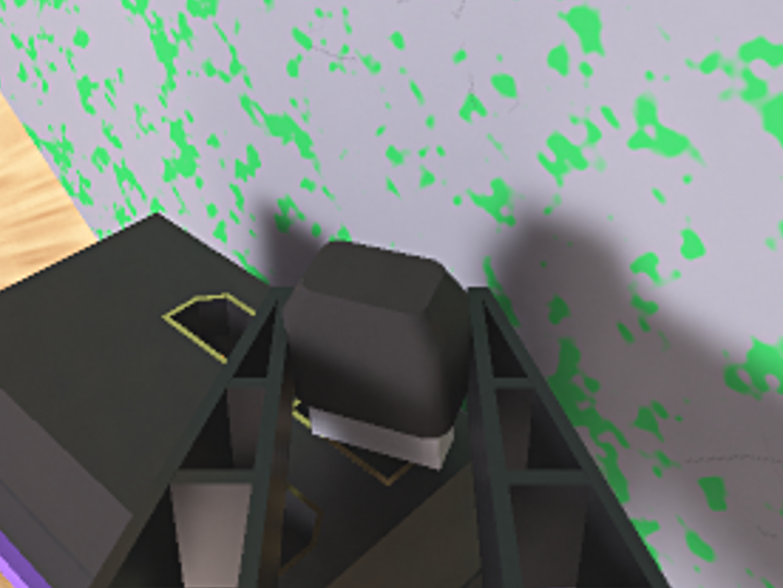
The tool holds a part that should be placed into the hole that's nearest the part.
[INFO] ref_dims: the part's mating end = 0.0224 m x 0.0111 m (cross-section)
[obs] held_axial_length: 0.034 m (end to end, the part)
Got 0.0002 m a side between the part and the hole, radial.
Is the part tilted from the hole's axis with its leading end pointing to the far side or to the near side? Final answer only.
Far side
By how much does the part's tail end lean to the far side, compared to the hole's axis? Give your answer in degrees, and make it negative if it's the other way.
-4
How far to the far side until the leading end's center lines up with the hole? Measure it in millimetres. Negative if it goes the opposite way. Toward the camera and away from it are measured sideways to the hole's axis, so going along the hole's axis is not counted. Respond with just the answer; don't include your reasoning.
4
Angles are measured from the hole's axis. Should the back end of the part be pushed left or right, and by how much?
Right, 4°
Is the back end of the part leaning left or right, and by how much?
Left, 4°
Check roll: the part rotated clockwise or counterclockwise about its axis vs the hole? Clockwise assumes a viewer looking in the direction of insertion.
Counterclockwise
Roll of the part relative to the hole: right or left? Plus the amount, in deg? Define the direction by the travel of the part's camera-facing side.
21° right
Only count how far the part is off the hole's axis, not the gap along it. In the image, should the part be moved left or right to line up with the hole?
Left
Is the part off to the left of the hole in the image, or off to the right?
It's off to the right.
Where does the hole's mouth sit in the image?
(362, 424)
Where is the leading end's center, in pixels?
(387, 426)
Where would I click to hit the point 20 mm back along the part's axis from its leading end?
(379, 340)
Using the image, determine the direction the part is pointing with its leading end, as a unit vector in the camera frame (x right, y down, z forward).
[0.07, 0.83, 0.56]
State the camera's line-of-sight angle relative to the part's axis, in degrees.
40
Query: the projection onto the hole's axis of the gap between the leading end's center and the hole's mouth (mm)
3
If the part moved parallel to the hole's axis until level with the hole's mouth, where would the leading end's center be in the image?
(387, 439)
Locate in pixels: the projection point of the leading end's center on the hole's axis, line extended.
(362, 411)
